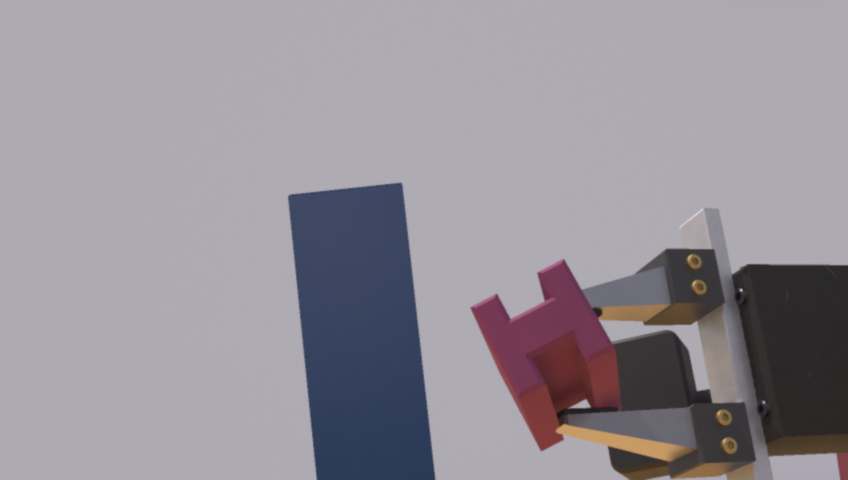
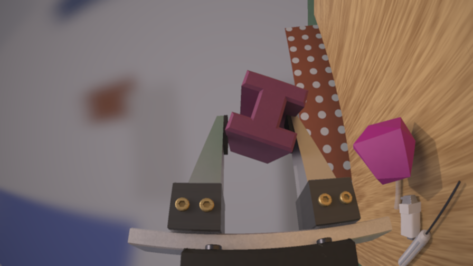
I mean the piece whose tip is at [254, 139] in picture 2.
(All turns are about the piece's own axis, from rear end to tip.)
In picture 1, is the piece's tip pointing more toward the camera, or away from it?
toward
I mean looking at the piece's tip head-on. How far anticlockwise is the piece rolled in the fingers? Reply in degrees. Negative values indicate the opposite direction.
20
